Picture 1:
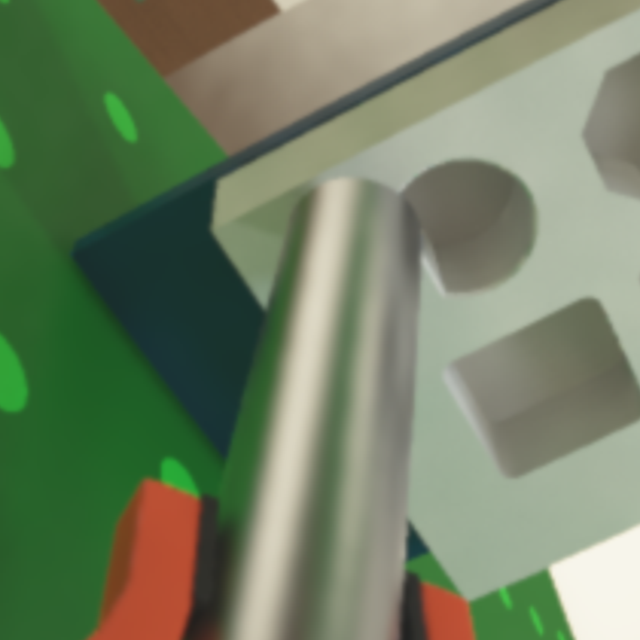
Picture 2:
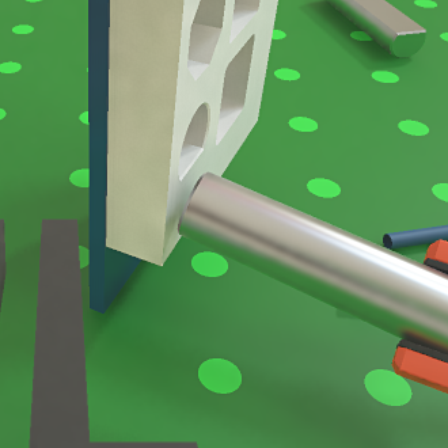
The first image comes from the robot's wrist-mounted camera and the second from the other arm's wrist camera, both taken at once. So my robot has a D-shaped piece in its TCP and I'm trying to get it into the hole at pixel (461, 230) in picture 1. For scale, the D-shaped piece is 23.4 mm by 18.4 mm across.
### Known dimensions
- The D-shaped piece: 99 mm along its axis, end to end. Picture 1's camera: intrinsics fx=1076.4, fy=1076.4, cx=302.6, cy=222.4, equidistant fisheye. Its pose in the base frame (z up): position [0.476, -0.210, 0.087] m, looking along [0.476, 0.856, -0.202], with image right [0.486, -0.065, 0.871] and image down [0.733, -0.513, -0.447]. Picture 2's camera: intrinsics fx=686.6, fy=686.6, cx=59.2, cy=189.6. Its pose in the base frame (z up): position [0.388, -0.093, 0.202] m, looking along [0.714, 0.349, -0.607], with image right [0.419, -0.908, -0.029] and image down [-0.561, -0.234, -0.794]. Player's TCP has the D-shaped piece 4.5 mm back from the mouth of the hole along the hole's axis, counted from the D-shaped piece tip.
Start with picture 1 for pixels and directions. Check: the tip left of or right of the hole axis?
left
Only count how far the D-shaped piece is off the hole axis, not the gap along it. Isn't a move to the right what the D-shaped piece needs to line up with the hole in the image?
Yes
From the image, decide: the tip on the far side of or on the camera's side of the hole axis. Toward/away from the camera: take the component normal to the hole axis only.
camera's side
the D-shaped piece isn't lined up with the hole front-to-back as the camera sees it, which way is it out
forward, toward the camera
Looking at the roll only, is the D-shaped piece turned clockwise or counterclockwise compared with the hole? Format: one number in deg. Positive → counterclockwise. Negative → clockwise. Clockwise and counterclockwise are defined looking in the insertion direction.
32
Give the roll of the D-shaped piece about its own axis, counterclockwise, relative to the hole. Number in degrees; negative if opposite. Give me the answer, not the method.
32
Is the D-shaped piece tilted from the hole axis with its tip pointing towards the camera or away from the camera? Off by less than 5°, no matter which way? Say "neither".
neither
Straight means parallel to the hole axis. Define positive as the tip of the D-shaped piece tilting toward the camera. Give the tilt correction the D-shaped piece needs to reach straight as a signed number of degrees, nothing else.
-3
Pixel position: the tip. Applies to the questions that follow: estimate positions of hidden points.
(355, 234)
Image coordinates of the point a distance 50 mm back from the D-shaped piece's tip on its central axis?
(325, 428)
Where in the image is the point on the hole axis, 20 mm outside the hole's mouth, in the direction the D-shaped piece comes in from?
(480, 285)
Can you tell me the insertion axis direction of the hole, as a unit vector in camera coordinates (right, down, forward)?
[-0.02, -0.44, 0.90]
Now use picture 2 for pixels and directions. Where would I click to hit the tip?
(191, 202)
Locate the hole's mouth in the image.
(195, 143)
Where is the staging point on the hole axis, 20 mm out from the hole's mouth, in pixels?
(253, 159)
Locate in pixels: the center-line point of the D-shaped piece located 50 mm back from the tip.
(337, 267)
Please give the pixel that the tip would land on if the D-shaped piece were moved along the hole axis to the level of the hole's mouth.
(178, 198)
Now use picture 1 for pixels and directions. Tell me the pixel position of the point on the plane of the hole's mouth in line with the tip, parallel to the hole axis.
(353, 223)
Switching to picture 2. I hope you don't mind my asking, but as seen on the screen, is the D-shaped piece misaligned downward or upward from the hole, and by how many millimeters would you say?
Downward, 19.3 mm
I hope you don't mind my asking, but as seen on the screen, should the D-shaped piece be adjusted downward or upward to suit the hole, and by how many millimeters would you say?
Upward, 19.3 mm
